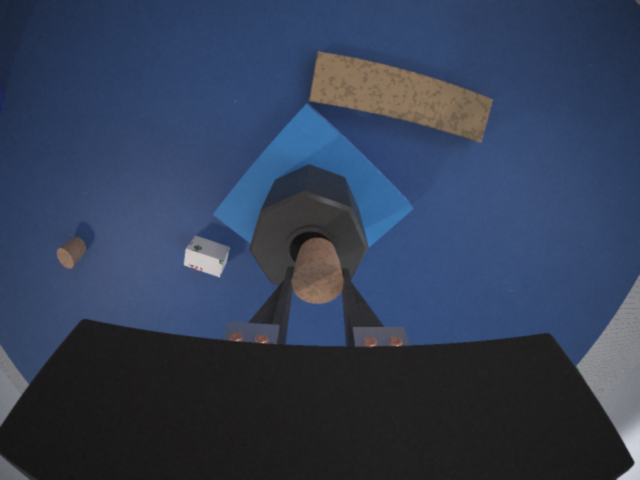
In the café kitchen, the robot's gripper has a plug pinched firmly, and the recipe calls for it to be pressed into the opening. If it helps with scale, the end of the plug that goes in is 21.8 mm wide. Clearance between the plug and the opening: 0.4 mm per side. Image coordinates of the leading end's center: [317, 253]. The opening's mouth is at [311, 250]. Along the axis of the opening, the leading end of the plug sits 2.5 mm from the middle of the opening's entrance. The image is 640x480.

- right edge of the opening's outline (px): [332, 252]
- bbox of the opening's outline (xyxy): [289, 231, 332, 268]
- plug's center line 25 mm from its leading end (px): [317, 283]
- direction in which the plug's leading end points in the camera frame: [-0.01, -0.49, 0.87]
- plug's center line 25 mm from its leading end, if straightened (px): [316, 283]
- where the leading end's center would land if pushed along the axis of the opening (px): [317, 251]
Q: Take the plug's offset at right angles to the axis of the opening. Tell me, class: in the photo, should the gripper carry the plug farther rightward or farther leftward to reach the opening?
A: It should carry it farther leftward.
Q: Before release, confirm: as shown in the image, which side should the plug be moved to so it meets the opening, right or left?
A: Left
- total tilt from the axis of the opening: 1°
